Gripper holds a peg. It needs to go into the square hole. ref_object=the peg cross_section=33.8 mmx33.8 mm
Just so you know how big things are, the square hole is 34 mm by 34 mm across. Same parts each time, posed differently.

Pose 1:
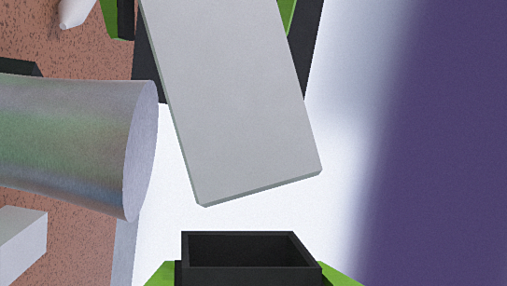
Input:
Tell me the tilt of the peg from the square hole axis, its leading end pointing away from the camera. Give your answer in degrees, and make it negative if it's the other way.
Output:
-10

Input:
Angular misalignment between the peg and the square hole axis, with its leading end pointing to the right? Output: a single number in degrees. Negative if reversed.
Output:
+18

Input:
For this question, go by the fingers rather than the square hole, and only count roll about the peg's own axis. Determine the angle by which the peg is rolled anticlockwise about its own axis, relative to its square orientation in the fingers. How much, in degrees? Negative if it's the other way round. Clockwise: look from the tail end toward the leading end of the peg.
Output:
+13

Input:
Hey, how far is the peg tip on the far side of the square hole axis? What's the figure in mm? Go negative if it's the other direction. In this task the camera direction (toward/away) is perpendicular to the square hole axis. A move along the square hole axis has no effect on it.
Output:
-1.5

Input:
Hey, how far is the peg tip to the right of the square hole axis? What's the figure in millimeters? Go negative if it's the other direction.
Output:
+2.4

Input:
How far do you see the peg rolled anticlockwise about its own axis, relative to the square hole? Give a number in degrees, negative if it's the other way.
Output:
+1

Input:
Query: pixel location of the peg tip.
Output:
(253, 192)

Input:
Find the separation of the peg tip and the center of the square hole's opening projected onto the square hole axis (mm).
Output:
17.7 mm

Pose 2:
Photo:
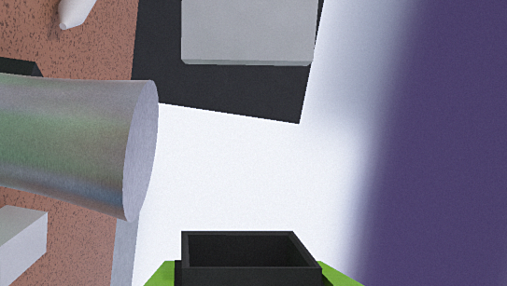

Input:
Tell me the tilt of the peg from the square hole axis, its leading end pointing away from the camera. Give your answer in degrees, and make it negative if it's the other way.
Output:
+2

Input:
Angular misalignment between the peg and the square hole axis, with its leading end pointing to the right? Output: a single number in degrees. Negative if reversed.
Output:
-1

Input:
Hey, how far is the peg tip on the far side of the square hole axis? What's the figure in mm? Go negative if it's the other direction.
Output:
+2.7

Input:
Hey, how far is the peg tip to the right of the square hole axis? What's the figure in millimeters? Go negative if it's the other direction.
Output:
-2.6

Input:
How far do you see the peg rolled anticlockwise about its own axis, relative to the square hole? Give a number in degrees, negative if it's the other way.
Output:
-1

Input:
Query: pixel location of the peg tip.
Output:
(240, 64)

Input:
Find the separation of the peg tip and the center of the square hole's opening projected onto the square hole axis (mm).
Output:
54.2 mm

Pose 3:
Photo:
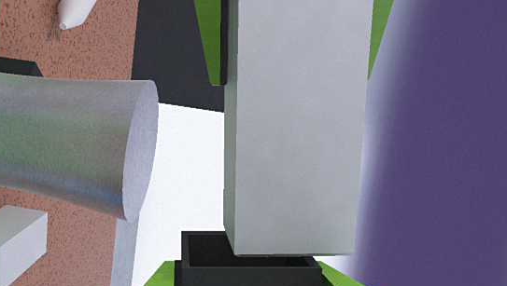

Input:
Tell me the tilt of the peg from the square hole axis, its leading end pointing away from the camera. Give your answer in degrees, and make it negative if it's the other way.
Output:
0

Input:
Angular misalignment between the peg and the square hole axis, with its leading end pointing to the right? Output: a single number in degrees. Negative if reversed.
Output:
+1

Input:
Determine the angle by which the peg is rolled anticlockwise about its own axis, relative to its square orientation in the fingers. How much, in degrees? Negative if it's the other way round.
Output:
+5

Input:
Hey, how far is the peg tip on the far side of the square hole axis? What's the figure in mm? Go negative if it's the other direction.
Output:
+4.7

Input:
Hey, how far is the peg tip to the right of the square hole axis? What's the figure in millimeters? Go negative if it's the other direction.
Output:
+11.6

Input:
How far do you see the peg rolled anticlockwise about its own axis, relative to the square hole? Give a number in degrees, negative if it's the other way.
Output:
+1

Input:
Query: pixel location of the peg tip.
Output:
(281, 241)

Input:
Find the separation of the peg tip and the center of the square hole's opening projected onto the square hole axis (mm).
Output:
1.2 mm

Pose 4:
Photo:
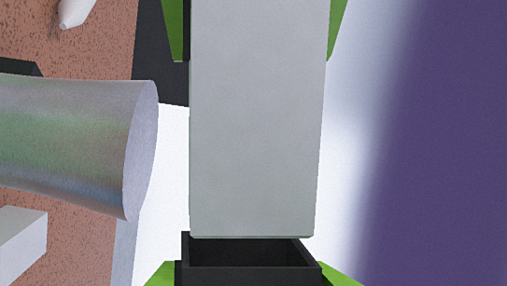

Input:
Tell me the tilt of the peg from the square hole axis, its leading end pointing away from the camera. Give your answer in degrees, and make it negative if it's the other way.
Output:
0

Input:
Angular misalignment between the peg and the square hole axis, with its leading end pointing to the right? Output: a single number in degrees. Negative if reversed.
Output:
0

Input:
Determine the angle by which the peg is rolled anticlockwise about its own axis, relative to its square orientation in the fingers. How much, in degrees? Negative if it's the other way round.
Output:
0

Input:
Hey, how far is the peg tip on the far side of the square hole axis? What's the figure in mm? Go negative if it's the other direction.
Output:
0.0

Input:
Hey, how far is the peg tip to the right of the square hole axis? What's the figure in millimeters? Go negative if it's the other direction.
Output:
0.0

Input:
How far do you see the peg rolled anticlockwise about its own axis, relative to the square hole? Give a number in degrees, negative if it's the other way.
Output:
0

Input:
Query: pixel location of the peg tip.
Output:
(244, 223)

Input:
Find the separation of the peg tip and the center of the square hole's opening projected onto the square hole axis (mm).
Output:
7.5 mm

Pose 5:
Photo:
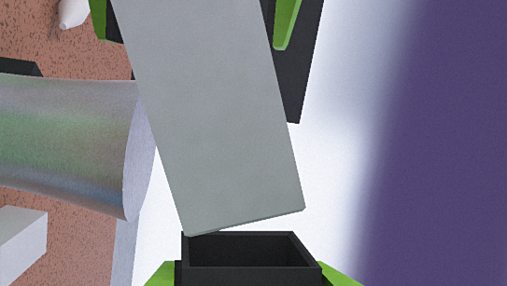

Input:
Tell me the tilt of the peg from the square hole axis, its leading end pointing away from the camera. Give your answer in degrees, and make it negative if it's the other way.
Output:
+7

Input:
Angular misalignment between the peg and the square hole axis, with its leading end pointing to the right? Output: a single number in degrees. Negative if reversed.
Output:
+16

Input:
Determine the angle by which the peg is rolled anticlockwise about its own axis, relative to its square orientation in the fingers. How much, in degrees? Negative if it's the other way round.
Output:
+9

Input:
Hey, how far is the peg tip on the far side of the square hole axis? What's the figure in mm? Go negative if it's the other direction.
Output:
-0.1

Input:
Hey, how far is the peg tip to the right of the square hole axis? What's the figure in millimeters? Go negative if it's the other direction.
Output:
+0.1

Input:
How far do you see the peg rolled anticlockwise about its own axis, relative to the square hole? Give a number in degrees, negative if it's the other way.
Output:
-8

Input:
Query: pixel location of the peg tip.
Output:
(245, 205)

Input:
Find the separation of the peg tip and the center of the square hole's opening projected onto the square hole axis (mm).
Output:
13.3 mm

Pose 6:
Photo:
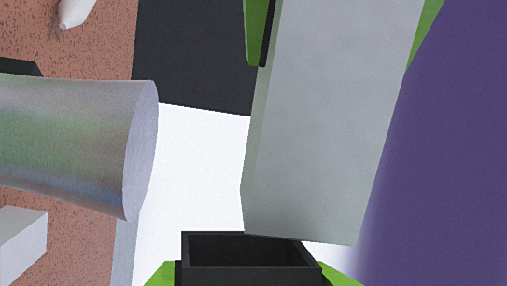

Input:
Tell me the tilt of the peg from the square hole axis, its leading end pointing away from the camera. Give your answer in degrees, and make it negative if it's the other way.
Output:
+11

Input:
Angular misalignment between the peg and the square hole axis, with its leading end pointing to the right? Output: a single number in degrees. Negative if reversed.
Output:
-7

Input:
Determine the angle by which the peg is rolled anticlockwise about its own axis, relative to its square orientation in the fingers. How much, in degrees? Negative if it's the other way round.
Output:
0

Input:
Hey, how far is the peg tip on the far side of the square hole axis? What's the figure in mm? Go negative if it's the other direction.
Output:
+16.5

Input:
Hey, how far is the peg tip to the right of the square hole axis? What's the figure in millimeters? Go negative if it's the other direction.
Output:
+14.7

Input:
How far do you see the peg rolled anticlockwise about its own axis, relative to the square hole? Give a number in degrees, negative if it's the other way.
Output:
-3

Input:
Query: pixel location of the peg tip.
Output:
(291, 218)

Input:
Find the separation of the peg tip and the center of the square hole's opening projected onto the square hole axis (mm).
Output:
5.9 mm
